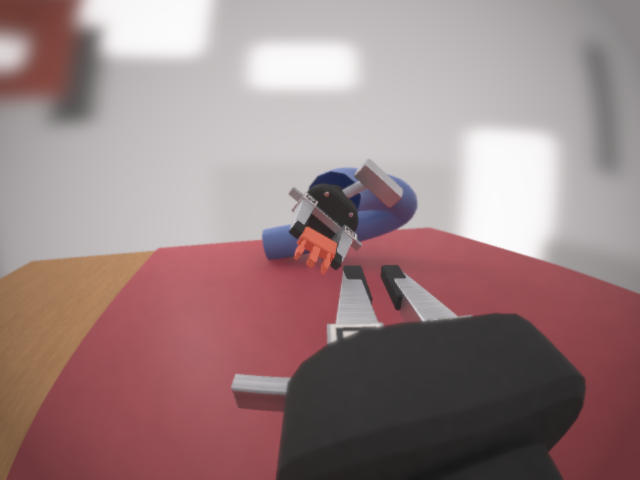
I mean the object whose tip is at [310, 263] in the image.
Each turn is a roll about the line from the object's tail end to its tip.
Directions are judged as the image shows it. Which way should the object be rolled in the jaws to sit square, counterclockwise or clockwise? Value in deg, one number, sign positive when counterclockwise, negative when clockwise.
-10
